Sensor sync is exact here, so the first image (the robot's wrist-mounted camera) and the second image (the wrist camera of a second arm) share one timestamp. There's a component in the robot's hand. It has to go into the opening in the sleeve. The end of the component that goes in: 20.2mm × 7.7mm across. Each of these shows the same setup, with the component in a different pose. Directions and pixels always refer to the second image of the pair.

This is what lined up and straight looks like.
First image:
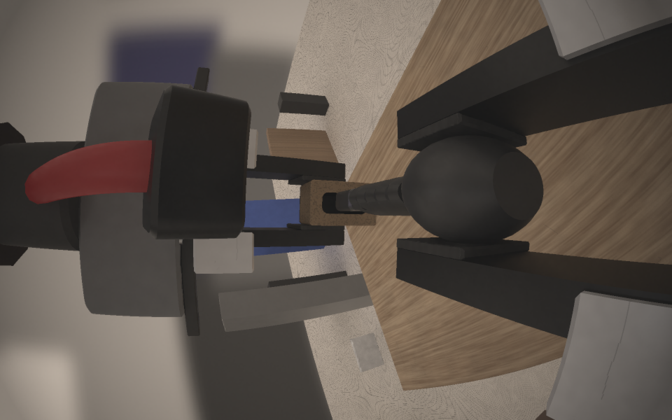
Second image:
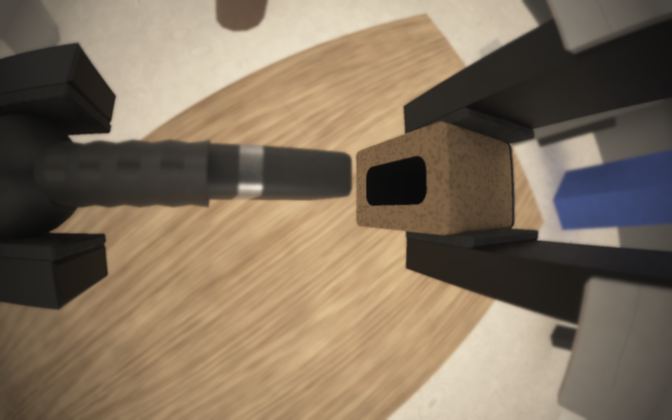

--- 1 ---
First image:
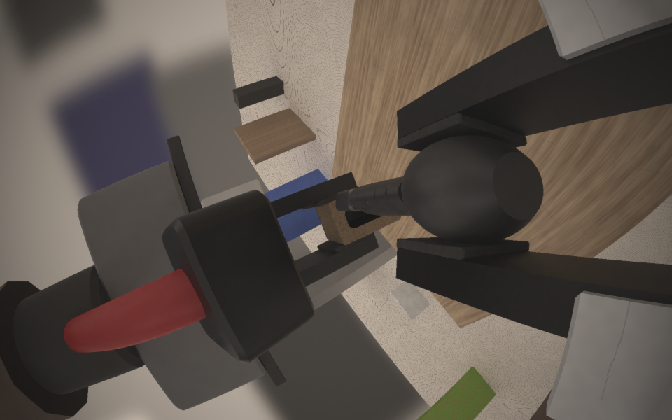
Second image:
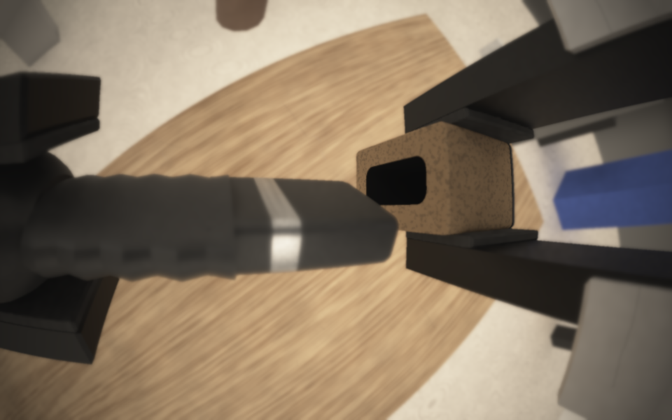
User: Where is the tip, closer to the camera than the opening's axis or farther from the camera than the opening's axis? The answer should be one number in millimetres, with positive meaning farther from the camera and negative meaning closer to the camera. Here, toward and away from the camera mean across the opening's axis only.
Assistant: -8.3
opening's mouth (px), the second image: [391, 183]
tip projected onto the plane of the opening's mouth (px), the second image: [415, 216]
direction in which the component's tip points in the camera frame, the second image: [0.91, 0.00, 0.42]

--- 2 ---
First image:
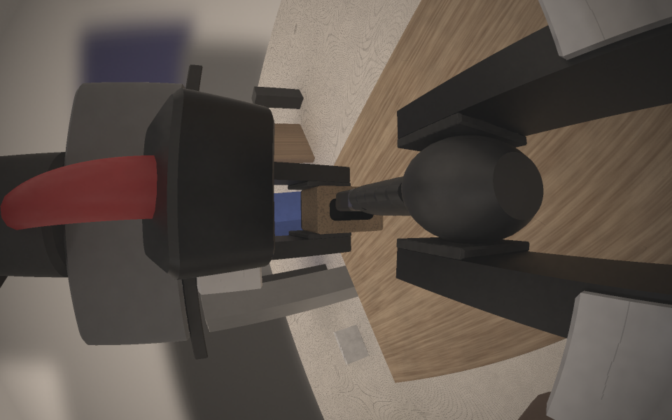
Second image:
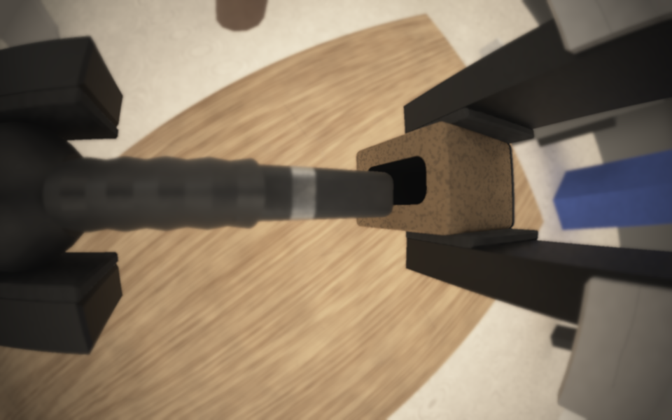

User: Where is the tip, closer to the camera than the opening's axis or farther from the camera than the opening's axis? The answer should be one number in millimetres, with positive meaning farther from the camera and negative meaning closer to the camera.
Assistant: -2.4
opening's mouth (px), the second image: [391, 183]
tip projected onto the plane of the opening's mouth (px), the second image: [398, 196]
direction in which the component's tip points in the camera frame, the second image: [0.86, -0.01, 0.50]

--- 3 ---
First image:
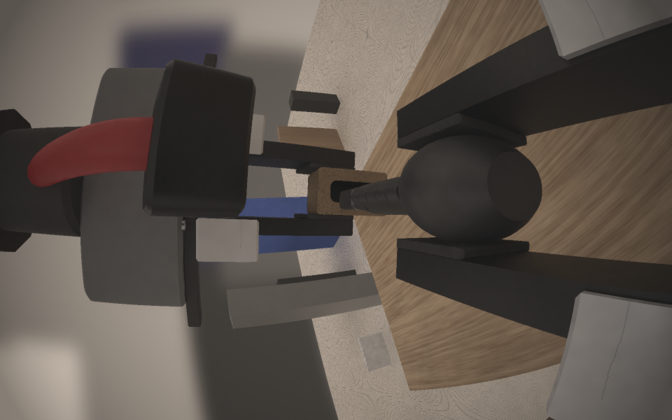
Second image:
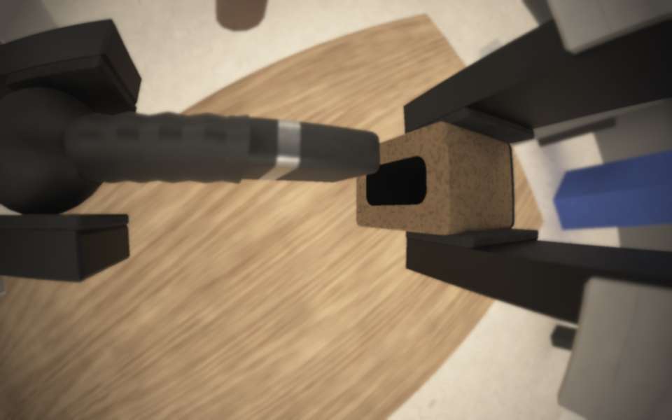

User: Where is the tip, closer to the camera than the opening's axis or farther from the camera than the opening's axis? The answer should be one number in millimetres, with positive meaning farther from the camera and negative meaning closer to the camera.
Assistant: 0.7
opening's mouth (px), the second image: [391, 183]
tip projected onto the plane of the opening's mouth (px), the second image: [391, 164]
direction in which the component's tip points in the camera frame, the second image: [0.91, 0.00, 0.42]
